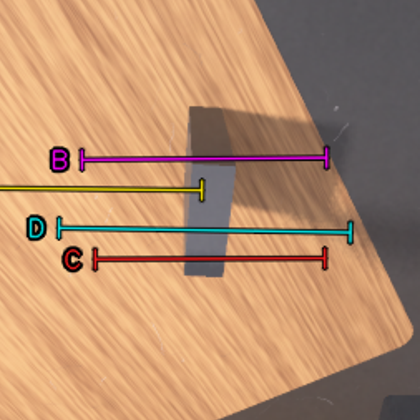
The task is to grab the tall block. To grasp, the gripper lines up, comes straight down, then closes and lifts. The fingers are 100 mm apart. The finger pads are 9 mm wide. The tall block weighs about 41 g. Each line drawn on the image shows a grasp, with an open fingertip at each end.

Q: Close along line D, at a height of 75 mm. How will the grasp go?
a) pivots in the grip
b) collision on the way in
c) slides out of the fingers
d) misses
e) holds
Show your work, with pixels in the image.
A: Open fingertips: (59, 228) and (350, 232)
Way in: clear.
Between the pads: nothing. They close 4 mm short of it.
Answer: d
